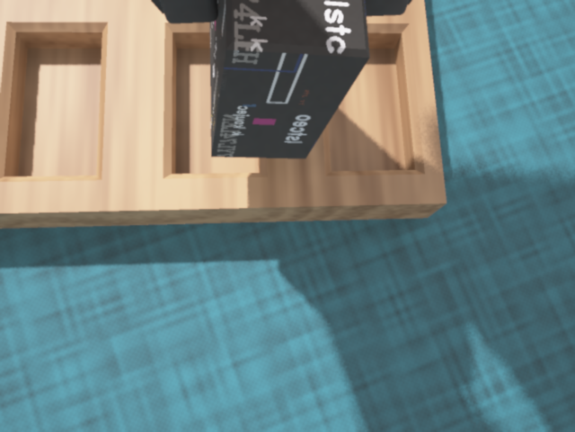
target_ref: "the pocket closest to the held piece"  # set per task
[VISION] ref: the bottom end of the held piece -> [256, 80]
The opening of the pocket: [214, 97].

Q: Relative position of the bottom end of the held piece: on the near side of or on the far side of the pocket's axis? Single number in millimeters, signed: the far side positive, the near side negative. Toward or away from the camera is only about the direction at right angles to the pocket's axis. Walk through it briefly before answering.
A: Lower end at [256, 80], pocket at [214, 97]
Gap along the axis ≈ 15.5 mm
Pushed straight in, it lands at [255, 105]
Its miss has a component of 9.5 px to the near side
Scale that way ≈ 3.27 px/mm
Offset = 9.5 / 3.27 = 2.9 mm
=> -2.9
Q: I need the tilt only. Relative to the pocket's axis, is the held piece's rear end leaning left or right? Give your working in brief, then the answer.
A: Lower end at [256, 80]
30 mm back along its center line: [274, 12]
If it were straight, that would be at [258, 11]
The difference has a component of 15.9 px right
At about 4.86 px/mm, that's 15.9 / 4.86 = 3.3 mm
Its rear end leans asin(3.3 / 30) = 6° that way, so its lower end points left
=> Right
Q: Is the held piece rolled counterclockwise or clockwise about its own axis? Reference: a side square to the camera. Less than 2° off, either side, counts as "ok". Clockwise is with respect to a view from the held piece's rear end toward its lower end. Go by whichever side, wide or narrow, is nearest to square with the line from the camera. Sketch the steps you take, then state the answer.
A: Across its lower end, its midline runs from [213, 78] to [297, 82]
Square to the camera, that would run from [215, 67] to [296, 91]
So it's rolled about 15° counterclockwise
=> Counterclockwise
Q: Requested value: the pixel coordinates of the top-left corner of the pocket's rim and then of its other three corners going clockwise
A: [171, 28], [255, 28], [259, 170], [170, 171]
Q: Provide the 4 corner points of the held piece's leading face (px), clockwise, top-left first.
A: [213, 6], [294, 12], [301, 156], [214, 154]
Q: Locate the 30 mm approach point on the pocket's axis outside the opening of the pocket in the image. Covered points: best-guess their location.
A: [207, 40]
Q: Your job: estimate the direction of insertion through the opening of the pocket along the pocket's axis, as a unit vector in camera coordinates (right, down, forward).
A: [-0.07, 0.24, 0.97]
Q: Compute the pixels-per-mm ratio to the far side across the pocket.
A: 3.3
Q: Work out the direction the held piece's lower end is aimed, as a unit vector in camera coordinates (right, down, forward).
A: [-0.18, 0.23, 0.95]
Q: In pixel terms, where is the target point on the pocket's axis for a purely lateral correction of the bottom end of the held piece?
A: [211, 71]
